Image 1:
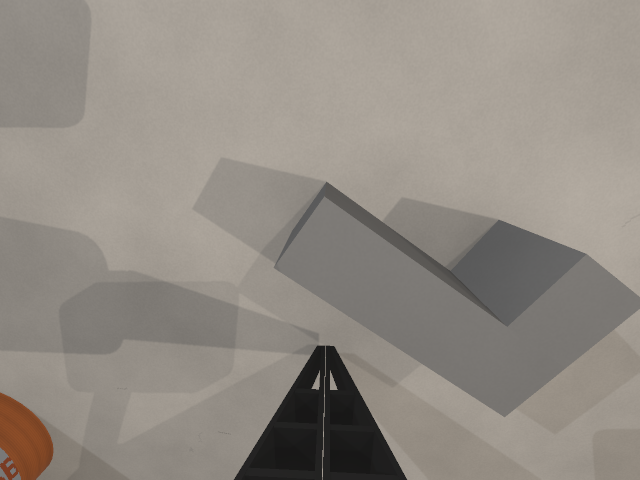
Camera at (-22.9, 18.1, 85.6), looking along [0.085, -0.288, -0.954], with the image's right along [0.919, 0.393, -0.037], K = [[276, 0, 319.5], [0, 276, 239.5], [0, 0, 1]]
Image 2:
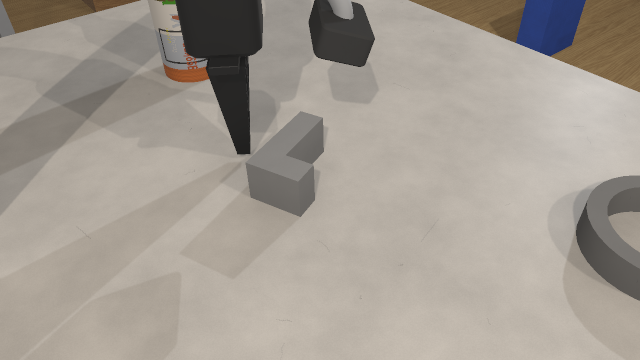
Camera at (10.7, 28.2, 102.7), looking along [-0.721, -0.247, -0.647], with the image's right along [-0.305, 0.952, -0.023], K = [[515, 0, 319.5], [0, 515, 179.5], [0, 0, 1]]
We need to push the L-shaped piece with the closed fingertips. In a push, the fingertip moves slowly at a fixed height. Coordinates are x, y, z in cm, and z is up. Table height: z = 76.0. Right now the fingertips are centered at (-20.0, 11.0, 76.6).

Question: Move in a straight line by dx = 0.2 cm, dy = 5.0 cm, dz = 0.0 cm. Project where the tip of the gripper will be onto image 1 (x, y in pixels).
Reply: (387, 249)

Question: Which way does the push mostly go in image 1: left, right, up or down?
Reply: up

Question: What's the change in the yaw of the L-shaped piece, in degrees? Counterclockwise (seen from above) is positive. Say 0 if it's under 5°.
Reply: -32

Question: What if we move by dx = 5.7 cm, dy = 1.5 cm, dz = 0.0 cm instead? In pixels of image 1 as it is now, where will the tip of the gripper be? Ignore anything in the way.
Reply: (473, 379)

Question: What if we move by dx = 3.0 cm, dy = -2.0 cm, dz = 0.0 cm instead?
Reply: (372, 417)
